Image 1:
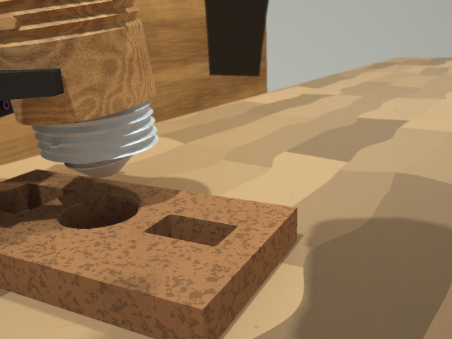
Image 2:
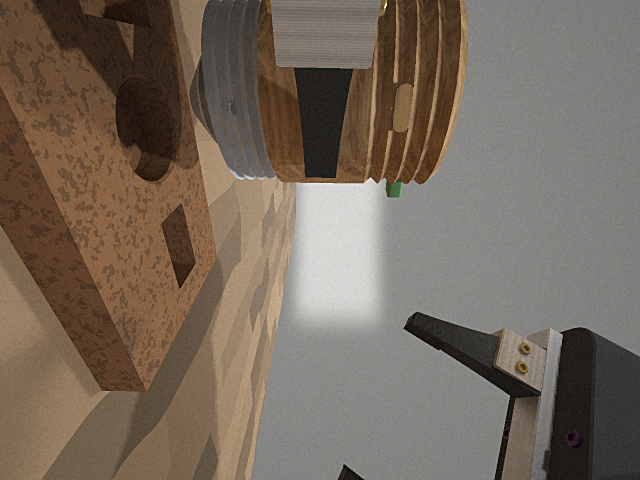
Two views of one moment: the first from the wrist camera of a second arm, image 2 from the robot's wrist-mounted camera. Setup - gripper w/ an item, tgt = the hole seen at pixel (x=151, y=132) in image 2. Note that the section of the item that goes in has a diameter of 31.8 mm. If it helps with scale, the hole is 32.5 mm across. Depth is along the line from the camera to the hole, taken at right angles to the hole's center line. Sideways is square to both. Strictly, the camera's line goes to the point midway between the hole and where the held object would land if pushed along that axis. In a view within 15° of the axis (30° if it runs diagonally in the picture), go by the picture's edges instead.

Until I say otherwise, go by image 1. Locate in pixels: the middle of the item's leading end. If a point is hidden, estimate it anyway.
(105, 171)

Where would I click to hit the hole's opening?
(98, 211)

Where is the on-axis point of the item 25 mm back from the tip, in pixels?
(92, 118)

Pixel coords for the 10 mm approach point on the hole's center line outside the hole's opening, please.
(95, 189)

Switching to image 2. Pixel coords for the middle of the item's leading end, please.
(199, 101)

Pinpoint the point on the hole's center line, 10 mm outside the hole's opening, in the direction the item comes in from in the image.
(181, 132)

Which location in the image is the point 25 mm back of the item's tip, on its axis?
(265, 99)

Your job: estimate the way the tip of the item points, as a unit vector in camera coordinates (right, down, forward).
[-0.99, -0.03, 0.12]

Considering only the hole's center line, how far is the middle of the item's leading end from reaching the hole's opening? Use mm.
11.9 mm

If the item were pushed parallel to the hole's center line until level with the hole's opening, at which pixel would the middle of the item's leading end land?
(167, 100)

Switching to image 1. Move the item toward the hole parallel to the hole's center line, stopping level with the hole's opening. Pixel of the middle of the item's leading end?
(108, 196)

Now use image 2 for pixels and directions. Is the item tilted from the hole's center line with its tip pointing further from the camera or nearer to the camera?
further

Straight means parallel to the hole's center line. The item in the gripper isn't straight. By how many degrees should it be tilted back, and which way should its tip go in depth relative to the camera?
7°, tip toward the camera

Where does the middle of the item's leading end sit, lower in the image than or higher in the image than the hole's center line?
higher

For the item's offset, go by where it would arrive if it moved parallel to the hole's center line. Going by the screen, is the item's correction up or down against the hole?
The correction is down on the screen.

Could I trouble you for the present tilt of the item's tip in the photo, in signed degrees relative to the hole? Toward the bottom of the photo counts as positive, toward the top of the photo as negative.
+2°

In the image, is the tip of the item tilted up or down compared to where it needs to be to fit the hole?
down

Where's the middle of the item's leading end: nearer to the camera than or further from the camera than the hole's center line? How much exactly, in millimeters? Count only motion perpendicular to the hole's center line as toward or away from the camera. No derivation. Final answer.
14.3 mm further

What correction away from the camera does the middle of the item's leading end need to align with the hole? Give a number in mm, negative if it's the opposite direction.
-14.3

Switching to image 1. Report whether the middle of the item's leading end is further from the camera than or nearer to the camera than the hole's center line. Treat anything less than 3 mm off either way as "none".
further

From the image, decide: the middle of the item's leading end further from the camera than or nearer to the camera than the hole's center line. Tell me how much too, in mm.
17.0 mm further
